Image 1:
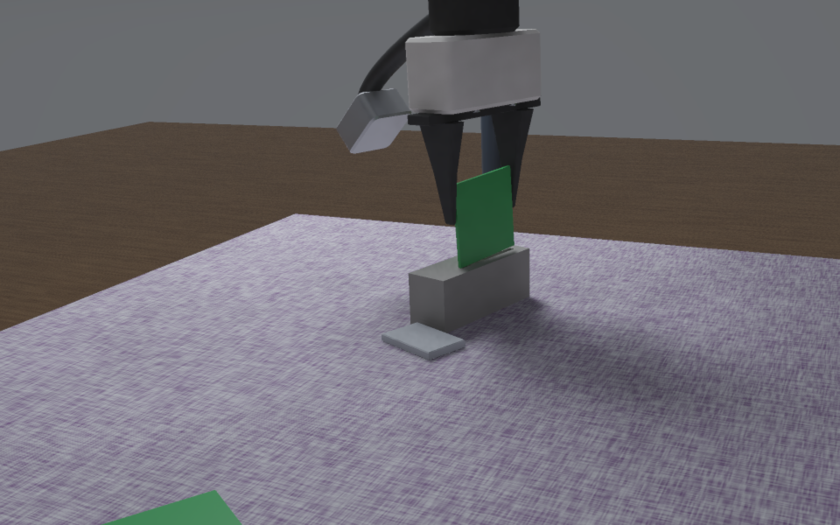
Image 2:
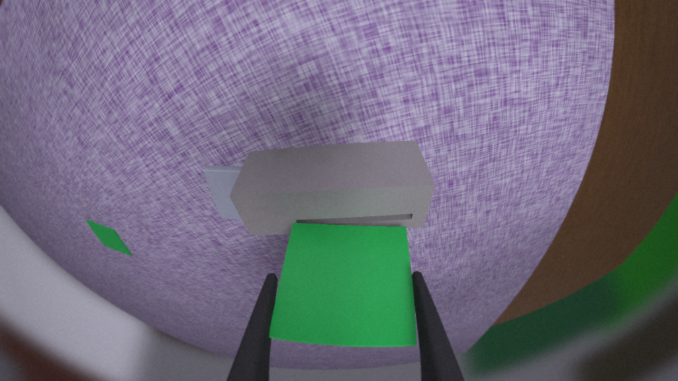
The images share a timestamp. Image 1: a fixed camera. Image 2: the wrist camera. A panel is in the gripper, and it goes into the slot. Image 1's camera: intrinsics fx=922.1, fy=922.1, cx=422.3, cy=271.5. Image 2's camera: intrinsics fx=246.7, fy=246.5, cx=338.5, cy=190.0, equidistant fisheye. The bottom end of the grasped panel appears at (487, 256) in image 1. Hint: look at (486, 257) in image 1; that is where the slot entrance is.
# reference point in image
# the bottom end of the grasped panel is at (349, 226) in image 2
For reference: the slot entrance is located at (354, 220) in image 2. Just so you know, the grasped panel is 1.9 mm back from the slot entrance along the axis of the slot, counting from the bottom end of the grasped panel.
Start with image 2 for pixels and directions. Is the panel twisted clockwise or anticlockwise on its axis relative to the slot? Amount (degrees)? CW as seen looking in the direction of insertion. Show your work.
Across its leading end, its midline runs from (293, 223) to (405, 227)
Matched to the slot, that would run from (294, 225) to (405, 225)
So it's rolled about 3° clockwise
=> Clockwise, 3°

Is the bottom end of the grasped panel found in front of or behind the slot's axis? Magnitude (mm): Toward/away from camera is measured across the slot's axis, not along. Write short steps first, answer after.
Image 2: leading end at (349, 226), slot at (354, 220)
Image 1: leading end at (487, 256), slot at (486, 257)
Let g be the gap along the axis, d the offset away from image 2's camera, and s the offset to the right in image 2
s ≈ -2.5 mm
In image 2 it looks 2.9 mm out along the axis: 0.77 g + 0.63 d + 0.01 s = 2.9
In image 1 it looks 0.9 mm out along the axis: 0.96 g - 0.18 d + 0.22 s = 0.9
Solving: g = 1.9 mm, d = 2.3 mm
=> Behind, 2.3 mm

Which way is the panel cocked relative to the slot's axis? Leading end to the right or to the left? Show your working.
Leading end at (349, 226)
50 mm back along its center line: (342, 332)
If it were straight, that would be at (352, 333)
The difference has a component of 9.3 px to the left
At about 2.77 px/mm, that's 9.3 / 2.77 = 3.4 mm
Its tail end leans asin(3.4 / 50) = 4° that way, so its leading end points to the right
=> Right

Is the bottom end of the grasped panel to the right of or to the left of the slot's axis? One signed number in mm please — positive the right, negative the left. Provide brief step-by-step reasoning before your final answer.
Leading end at (349, 226), slot at (354, 220)
Gap along the axis ≈ 1.9 mm
Pushed straight in, it lands at (349, 223)
Its miss has a component of 5.3 px to the left
Scale that way ≈ 2.12 px/mm
Offset = 5.3 / 2.12 = 2.5 mm
=> -2.5
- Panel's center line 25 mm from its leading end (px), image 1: (484, 219)
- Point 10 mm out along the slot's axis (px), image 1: (486, 243)
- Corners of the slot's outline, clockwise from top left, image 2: (295, 219), (412, 213), (411, 219), (297, 225)
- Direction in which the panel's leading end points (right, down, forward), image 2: [0.07, -0.69, 0.72]
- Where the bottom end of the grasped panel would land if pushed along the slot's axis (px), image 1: (487, 259)

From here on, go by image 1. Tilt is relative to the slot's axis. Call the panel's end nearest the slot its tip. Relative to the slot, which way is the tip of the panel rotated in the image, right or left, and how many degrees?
Right, 2 degrees

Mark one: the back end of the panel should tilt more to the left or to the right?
right

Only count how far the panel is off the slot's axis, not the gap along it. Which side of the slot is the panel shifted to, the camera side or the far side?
The camera side, 3.3 mm.

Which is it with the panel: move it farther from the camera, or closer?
Move it farther from the camera, 3.3 mm.

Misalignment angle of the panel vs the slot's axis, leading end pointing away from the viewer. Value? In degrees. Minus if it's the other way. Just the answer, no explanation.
3

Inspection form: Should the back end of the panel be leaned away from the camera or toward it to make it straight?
The back end should be leaned 3° away from the camera.
